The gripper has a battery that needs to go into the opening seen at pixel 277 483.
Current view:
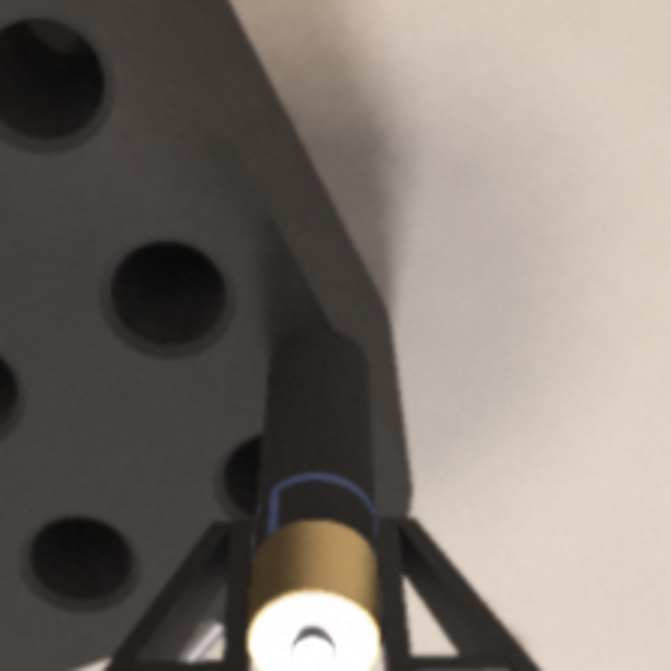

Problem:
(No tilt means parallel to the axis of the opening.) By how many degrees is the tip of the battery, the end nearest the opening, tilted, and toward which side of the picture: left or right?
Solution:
2° to the right
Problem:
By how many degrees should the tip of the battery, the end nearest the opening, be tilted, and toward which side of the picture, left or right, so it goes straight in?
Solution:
2° to the left
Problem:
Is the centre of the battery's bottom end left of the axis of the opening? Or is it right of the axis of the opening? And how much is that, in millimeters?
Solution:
5 mm right
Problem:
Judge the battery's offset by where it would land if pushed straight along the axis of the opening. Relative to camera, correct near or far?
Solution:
Far
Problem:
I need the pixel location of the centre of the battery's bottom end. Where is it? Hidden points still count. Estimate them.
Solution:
[318, 370]
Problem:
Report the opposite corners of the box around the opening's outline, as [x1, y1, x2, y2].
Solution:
[223, 437, 331, 527]
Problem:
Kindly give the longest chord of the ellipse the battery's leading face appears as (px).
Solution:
98
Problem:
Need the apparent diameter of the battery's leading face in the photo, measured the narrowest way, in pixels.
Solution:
85
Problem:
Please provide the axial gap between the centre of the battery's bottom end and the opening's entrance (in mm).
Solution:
2
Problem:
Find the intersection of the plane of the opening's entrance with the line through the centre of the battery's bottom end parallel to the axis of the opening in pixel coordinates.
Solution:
[318, 363]
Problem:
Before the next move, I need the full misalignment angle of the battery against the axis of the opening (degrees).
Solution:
2
